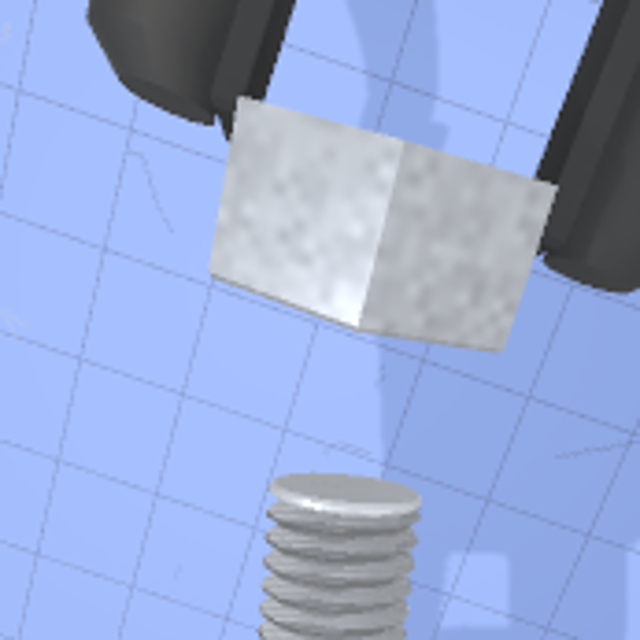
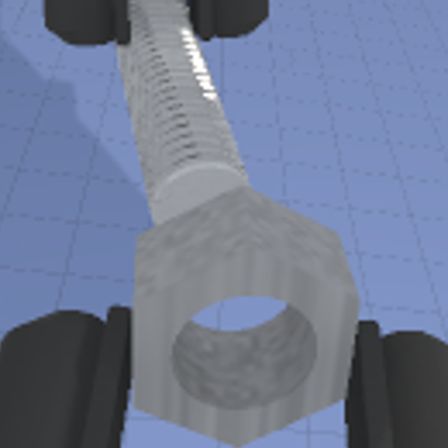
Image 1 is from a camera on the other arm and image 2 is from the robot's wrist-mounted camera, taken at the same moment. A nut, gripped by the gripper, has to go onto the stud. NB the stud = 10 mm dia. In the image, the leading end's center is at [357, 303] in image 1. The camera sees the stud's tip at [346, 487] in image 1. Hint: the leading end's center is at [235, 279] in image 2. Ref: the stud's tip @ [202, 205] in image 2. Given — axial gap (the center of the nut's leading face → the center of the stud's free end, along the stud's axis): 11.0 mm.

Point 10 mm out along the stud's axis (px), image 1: [362, 322]
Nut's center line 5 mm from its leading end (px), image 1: [380, 211]
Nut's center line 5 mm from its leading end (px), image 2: [240, 321]
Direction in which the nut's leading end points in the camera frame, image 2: [-0.13, -0.41, 0.90]
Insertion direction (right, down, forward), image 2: [-0.26, -0.54, 0.80]
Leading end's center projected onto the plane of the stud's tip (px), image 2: [208, 190]
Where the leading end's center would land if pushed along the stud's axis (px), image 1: [339, 492]
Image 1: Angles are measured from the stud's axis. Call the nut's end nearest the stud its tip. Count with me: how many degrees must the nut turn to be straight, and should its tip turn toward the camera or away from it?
9 degrees, toward the camera.
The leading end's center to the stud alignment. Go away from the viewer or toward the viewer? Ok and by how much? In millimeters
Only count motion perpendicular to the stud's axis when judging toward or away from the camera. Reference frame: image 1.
Away, 1.8 mm
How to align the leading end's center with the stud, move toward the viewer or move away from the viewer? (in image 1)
Away
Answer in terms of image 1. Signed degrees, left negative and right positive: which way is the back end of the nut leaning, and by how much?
+9°
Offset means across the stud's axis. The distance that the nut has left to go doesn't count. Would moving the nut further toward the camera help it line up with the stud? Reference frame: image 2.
No
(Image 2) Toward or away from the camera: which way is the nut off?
Toward the camera
